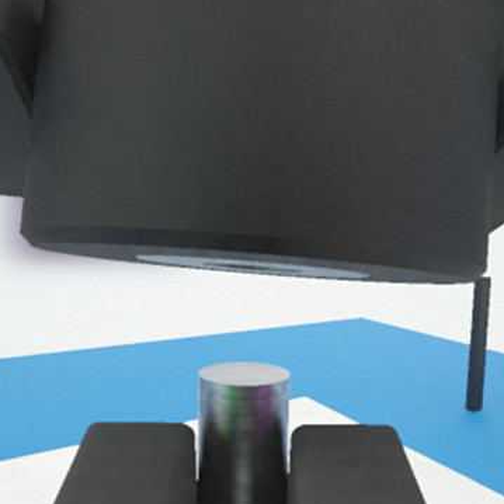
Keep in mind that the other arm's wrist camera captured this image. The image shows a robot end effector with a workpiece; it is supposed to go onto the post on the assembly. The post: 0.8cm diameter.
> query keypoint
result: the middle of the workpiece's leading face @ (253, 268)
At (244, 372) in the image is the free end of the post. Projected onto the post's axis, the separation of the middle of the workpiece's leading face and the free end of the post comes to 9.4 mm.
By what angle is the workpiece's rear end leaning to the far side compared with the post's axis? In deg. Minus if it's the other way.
5
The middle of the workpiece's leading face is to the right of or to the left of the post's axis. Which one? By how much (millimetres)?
right, 0.6 mm
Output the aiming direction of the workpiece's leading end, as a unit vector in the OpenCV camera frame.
[-0.08, 1.00, -0.05]
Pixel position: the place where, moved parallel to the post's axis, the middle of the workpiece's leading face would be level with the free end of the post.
(251, 383)
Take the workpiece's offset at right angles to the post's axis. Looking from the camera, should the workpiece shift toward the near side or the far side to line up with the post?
Far side
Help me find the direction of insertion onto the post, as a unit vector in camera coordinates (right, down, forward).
[-0.02, 1.00, 0.04]
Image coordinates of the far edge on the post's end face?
(244, 362)
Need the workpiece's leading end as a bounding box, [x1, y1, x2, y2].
[18, 241, 486, 285]
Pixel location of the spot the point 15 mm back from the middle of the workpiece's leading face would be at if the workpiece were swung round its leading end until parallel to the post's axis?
(256, 79)
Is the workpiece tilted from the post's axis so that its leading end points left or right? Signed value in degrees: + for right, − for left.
-4
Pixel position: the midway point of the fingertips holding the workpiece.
(260, 164)
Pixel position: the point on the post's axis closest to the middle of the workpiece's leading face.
(246, 266)
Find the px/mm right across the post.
11.4
